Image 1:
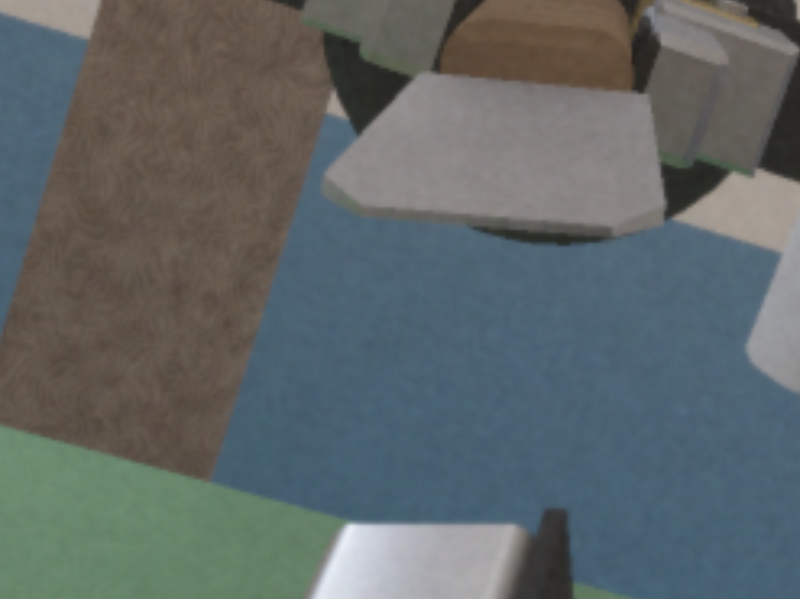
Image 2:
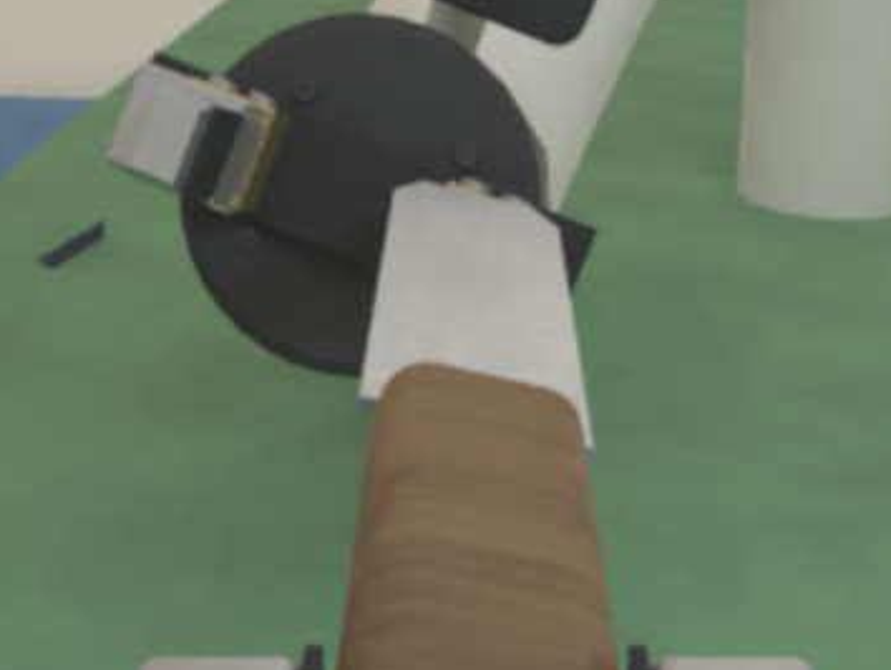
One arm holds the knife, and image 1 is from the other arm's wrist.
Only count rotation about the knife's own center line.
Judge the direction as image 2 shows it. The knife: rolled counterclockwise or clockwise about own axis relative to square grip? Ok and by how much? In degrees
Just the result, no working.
clockwise, 14°
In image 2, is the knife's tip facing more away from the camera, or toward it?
away
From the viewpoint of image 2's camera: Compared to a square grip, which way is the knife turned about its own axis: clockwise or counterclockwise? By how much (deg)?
clockwise, 14°
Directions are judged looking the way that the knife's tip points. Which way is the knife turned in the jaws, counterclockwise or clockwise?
clockwise
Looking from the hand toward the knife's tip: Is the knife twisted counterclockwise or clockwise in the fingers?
clockwise
